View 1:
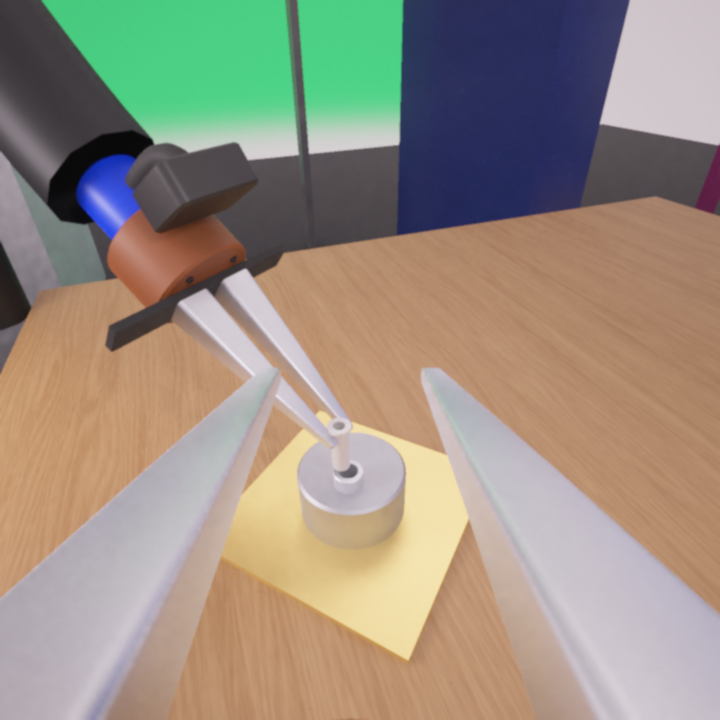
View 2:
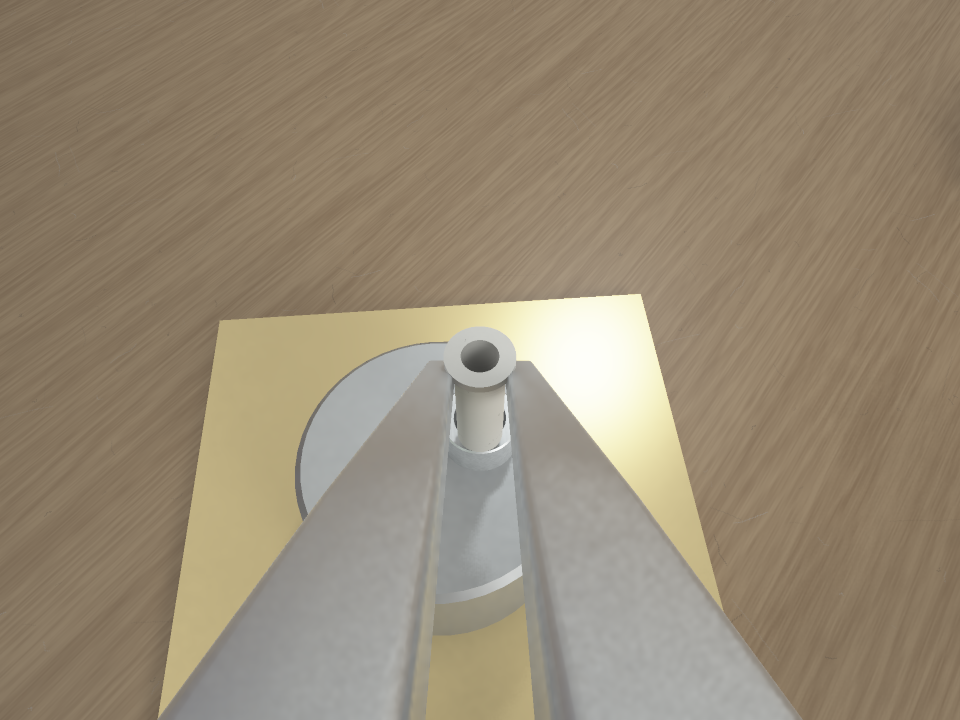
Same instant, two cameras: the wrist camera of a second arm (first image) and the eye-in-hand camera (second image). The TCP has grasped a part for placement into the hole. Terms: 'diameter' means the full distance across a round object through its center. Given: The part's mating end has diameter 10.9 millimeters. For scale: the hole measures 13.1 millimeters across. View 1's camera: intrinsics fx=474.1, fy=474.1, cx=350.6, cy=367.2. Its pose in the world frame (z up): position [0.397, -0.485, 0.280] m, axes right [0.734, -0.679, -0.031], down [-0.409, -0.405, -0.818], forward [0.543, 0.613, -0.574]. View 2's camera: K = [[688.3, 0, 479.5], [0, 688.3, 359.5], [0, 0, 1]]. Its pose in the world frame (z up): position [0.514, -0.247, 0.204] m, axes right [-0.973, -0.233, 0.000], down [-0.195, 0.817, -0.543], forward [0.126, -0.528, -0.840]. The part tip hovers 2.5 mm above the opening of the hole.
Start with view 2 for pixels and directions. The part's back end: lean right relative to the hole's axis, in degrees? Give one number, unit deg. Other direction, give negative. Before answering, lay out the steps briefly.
Tip at (479, 431)
30 mm back along its center line: (479, 365)
If it were straight, that would be at (479, 365)
The difference has a component of 0.0 px right
At about 4.87 px/mm, that's 0.0 / 4.87 = 0.0 mm
Its back end leans asin(0.0 / 30) = 0° that way
=> 0
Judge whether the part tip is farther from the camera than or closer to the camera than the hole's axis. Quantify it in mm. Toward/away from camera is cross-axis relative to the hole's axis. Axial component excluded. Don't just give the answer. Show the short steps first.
View 2: tip at (479, 431), hole at (479, 417)
View 1: tip at (341, 464), hole at (348, 470)
Let g be the gap along the axis, d the offset away from view 2's camera, and s the offset to the right in view 2
s ≈ 0.0 mm
In view 2 it looks -3.4 mm out along the axis: 0.47 g + 0.88 d = -3.4
In view 1 it looks 4.0 mm out along the axis: 0.68 g - 0.43 d - 0.59 s = 4.0
Solving: g = 2.6 mm, d = -5.2 mm
=> closer, 5.2 mm
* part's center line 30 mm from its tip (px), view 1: (339, 430)
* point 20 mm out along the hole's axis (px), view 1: (347, 448)
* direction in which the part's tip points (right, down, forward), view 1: [0.03, 0.82, 0.57]
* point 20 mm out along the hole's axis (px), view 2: (479, 375)
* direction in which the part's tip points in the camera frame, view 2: [0.00, 0.54, 0.84]
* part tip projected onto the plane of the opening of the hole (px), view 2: (479, 436)
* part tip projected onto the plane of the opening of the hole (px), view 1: (341, 467)
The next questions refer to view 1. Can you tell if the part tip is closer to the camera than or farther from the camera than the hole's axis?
farther
